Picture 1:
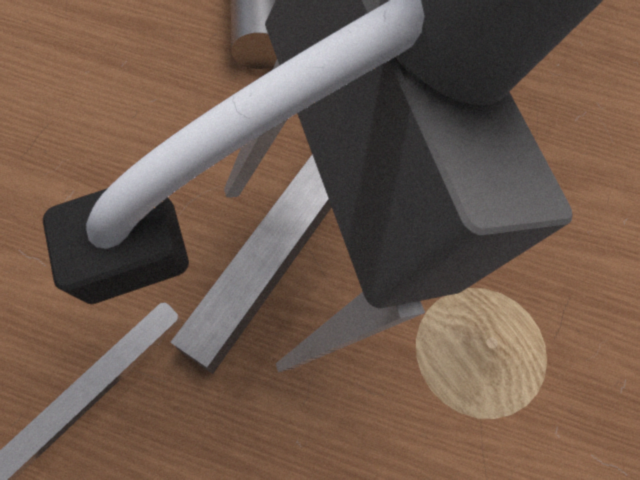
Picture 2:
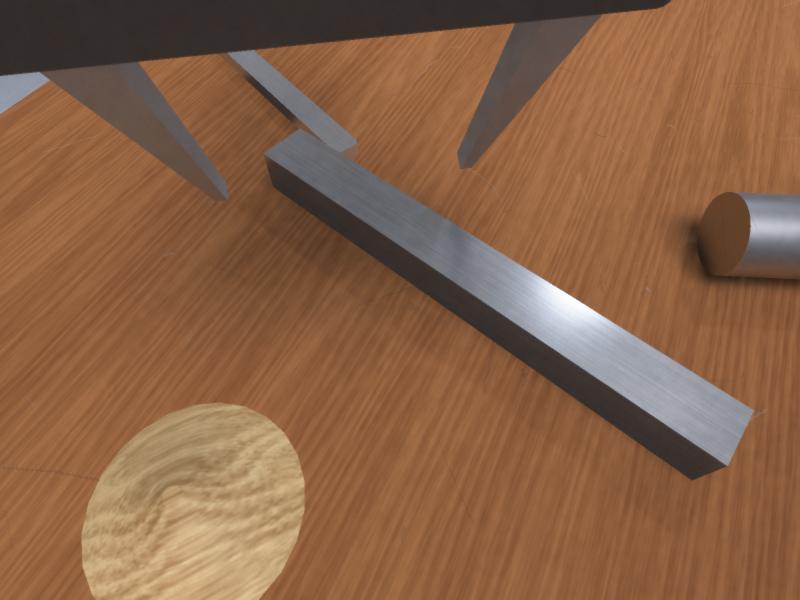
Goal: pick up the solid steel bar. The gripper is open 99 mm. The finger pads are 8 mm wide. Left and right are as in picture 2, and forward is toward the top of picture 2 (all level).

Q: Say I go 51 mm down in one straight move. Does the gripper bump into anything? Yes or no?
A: Yes
